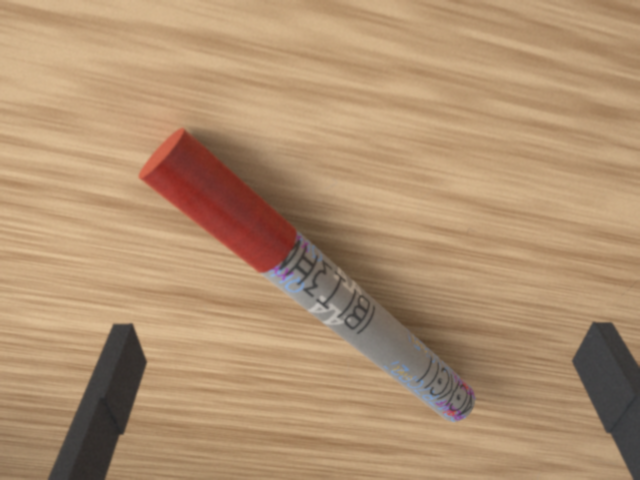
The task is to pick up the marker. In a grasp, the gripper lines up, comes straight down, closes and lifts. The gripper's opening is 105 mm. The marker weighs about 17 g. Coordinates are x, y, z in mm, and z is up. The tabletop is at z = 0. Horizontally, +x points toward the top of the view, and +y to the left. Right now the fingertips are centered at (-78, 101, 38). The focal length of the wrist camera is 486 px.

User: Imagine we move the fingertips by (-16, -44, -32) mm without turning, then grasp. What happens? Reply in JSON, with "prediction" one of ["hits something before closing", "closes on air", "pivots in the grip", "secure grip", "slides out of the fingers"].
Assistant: {"prediction": "hits something before closing"}
